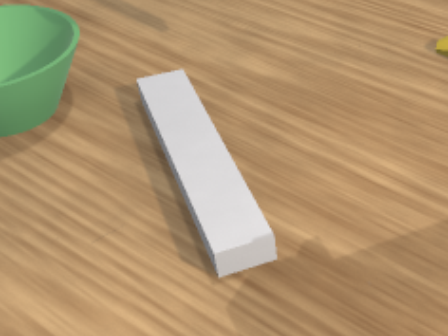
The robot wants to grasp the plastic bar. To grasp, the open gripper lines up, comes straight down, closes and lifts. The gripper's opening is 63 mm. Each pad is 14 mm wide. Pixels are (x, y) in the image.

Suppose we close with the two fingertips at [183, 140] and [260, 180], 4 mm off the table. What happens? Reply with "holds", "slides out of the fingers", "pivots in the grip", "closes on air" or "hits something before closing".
hits something before closing
